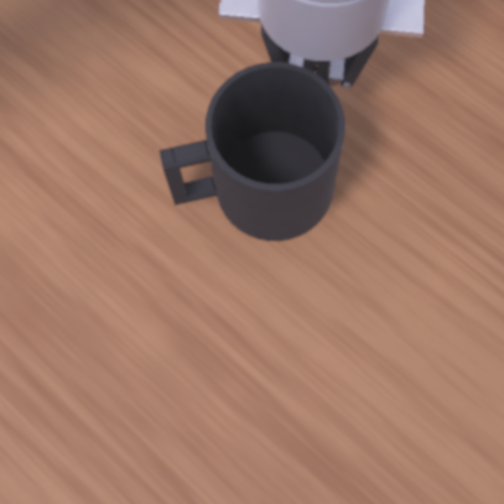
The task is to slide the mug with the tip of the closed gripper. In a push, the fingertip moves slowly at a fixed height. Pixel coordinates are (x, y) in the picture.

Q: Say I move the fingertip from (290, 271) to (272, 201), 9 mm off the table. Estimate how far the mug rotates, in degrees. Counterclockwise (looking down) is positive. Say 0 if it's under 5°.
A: 0
